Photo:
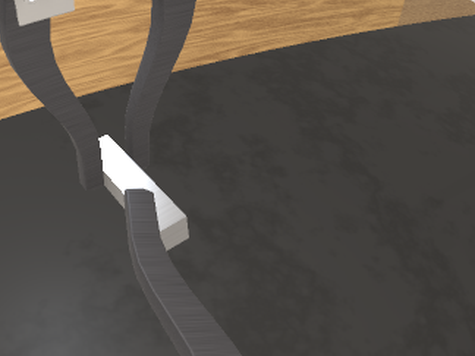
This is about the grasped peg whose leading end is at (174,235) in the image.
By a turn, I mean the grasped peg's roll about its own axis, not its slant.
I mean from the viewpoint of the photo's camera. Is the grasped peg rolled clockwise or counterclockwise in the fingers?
Counterclockwise
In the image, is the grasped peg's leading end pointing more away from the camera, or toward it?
Toward
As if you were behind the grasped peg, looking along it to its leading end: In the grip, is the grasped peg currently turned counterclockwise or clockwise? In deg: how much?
Clockwise, 8°
